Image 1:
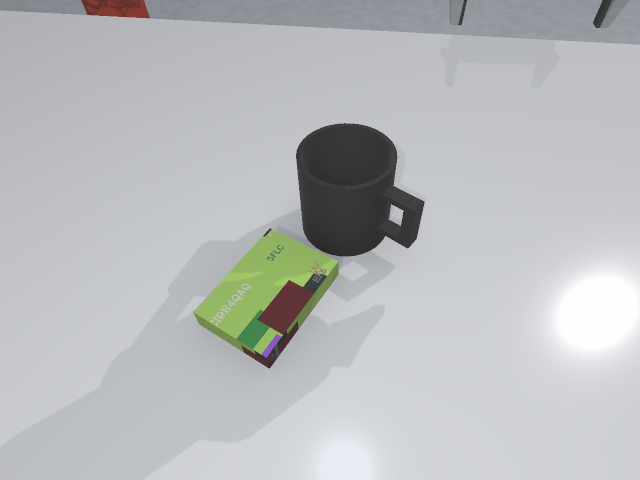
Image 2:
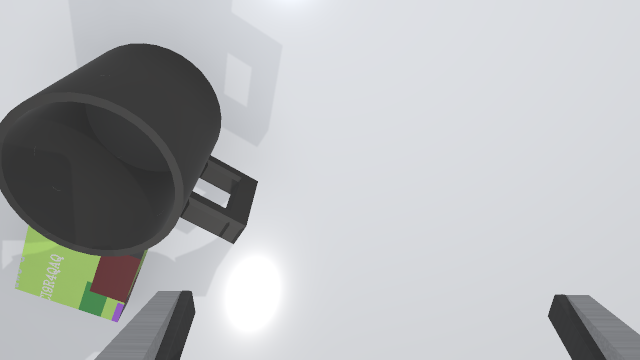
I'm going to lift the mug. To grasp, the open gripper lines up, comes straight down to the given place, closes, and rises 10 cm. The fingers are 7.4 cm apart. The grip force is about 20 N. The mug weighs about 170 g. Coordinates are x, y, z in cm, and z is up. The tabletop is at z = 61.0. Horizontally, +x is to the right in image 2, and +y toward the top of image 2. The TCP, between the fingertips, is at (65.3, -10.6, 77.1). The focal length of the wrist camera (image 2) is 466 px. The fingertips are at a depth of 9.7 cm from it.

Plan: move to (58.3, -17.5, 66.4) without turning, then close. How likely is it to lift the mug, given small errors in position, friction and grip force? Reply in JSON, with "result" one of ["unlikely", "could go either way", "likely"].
{"result": "unlikely"}

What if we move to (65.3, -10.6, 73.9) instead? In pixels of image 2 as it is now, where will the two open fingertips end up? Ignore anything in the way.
(223, 215) and (499, 218)

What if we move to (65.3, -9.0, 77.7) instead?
(173, 261) and (587, 265)

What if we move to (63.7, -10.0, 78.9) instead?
(67, 349) and (508, 354)

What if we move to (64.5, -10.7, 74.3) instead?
(187, 228) and (470, 231)

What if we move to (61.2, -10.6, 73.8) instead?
(72, 213) and (345, 215)

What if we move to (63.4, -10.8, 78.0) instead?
(82, 342) and (466, 347)
